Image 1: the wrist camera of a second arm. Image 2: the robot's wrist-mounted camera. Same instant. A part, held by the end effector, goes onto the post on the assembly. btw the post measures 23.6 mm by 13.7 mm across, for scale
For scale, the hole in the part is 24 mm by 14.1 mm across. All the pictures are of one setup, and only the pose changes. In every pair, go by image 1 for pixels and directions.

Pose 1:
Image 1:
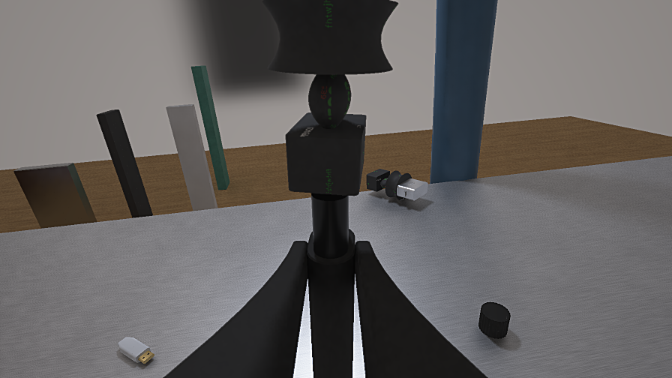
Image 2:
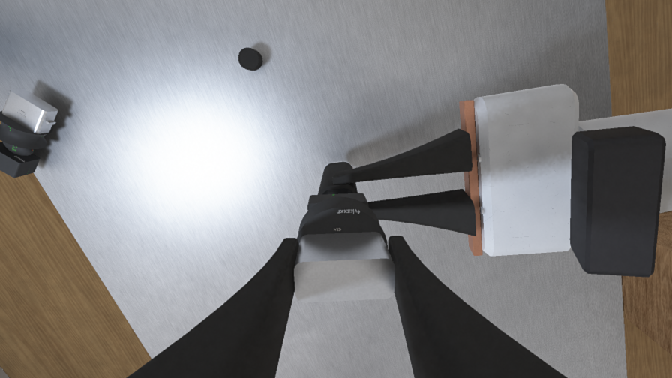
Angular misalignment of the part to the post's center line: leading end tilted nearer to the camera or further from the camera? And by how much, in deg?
Further, 3°
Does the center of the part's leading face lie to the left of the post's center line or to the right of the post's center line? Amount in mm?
Left, 0.1 mm
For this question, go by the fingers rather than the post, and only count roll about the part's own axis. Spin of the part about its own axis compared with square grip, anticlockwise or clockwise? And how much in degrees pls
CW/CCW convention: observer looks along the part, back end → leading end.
0°
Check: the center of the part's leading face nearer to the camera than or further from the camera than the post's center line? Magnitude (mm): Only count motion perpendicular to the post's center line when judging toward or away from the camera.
Nearer, 0.1 mm
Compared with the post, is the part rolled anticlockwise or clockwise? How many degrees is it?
Clockwise, 5°
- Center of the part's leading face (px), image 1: (330, 174)
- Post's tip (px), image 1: (330, 187)
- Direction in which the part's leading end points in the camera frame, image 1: [-0.01, 0.90, 0.44]
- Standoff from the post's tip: 5.5 mm

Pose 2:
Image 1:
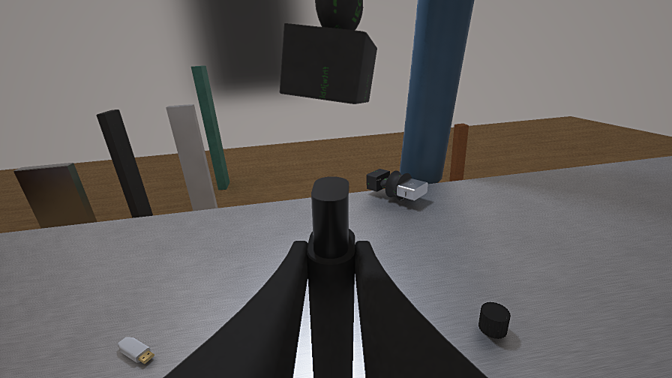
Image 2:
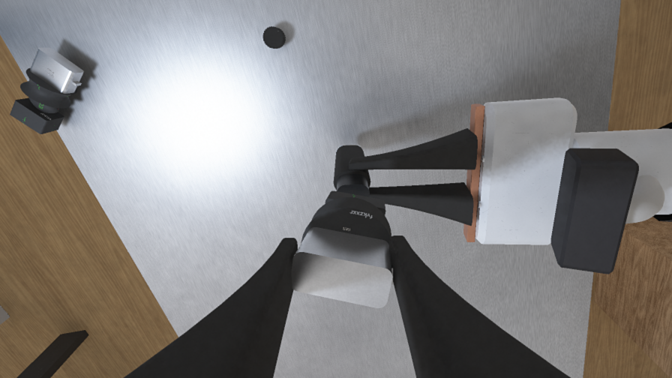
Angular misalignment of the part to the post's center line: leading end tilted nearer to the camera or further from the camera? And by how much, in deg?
Nearer, 5°
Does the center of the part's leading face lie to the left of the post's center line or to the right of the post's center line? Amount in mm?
0.0 mm
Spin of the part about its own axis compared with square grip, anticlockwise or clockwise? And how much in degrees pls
Clockwise, 11°
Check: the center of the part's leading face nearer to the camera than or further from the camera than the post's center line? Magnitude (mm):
0.0 mm
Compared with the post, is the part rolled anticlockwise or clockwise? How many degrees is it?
Clockwise, 10°
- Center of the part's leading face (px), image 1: (329, 98)
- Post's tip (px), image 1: (330, 187)
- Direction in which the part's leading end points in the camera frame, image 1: [-0.13, 0.94, 0.31]
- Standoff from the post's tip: 32.9 mm

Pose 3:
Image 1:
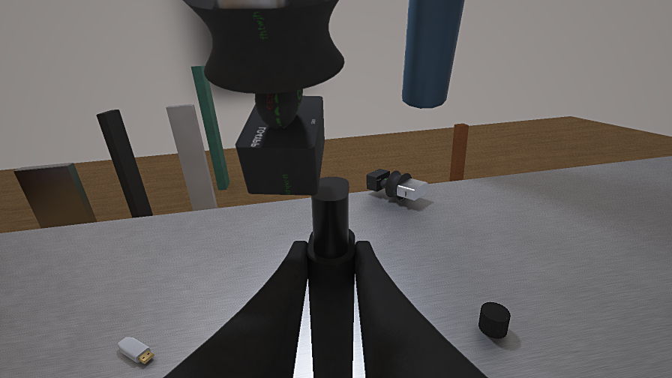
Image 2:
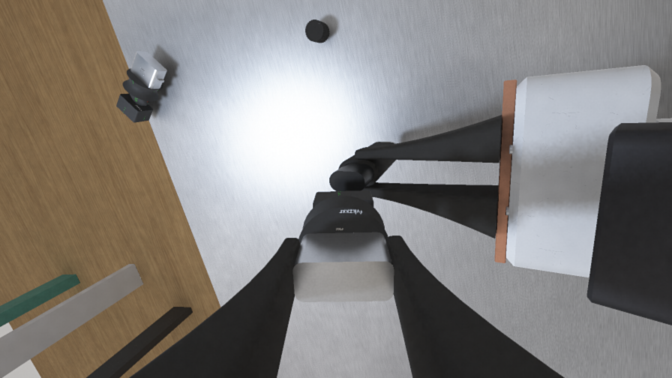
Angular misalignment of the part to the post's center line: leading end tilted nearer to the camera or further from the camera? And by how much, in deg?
Further, 19°
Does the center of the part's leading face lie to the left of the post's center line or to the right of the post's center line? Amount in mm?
Left, 14.8 mm
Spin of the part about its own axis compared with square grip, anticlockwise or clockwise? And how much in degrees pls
0°
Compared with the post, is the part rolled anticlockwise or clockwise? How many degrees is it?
0°
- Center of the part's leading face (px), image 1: (289, 164)
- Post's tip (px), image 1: (330, 187)
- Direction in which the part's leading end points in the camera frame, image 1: [0.01, 0.74, 0.67]
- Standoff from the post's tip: 9.5 mm

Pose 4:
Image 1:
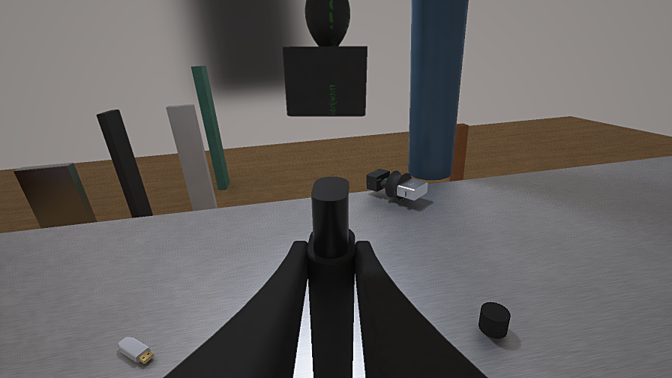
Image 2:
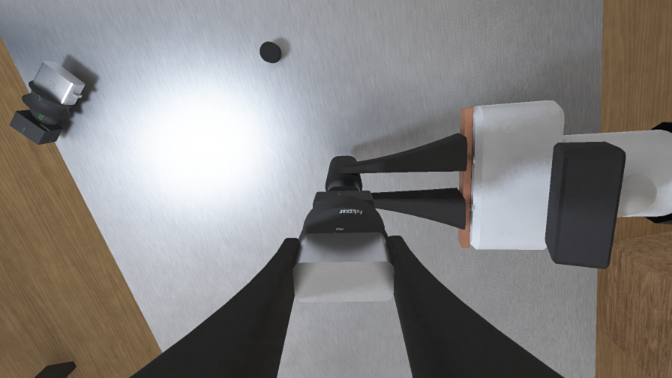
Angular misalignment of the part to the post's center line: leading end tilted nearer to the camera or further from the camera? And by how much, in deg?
0°
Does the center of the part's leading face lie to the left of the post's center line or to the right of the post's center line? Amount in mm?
0.0 mm
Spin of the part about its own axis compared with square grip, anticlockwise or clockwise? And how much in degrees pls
0°
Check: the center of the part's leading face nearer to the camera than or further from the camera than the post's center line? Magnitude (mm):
0.0 mm
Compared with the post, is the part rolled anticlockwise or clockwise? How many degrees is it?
0°
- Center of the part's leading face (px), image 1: (329, 107)
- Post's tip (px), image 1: (330, 187)
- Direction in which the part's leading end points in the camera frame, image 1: [0.01, 0.92, 0.40]
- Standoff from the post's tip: 29.8 mm

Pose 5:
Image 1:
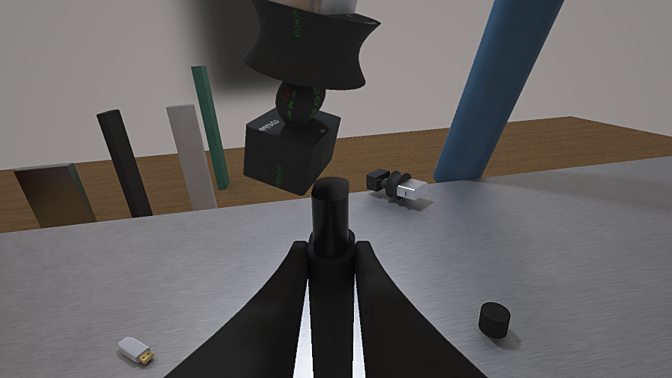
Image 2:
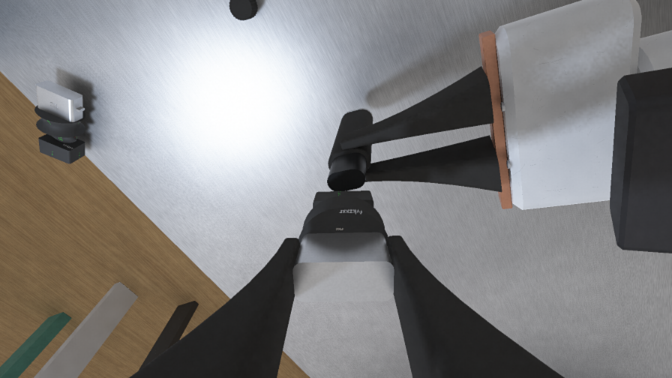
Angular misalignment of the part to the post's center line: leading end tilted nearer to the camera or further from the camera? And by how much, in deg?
Further, 11°
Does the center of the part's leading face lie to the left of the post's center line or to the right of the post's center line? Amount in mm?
Left, 14.7 mm
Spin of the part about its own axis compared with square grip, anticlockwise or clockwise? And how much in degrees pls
0°
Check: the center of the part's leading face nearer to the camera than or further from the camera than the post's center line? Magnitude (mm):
Further, 7.3 mm
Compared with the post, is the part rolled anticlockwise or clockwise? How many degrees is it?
Clockwise, 14°
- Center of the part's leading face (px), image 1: (291, 166)
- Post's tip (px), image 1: (330, 187)
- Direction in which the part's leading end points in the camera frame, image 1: [-0.21, 0.82, 0.54]
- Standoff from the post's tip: 6.7 mm

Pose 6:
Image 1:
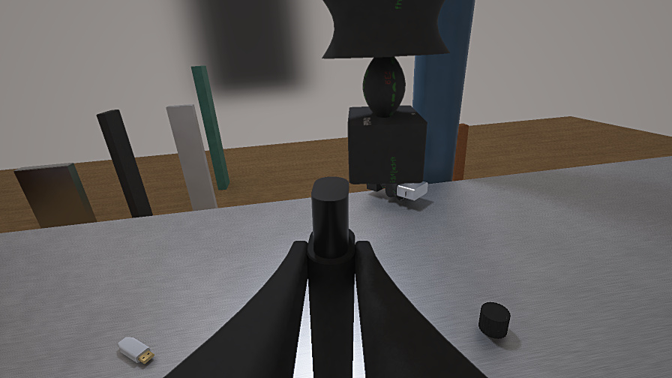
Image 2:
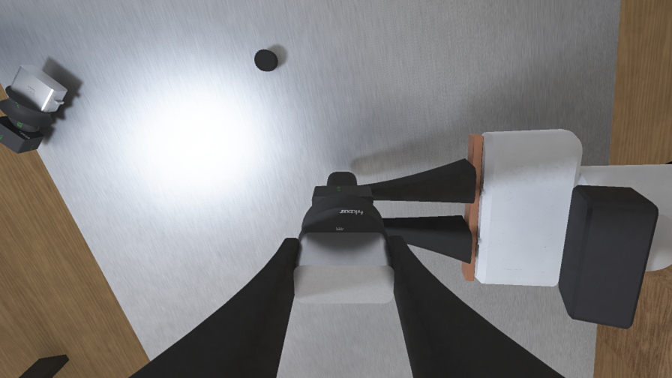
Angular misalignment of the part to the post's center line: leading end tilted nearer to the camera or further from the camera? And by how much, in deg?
0°
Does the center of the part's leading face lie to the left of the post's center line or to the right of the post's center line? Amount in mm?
Right, 18.9 mm
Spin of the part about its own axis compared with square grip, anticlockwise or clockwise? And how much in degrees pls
Clockwise, 2°
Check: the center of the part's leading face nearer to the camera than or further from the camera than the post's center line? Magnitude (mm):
Nearer, 0.2 mm
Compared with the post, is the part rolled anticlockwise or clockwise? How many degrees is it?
0°
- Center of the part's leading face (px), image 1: (382, 166)
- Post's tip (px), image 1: (330, 187)
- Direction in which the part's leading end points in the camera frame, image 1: [0.04, 0.92, 0.40]
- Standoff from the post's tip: 8.9 mm
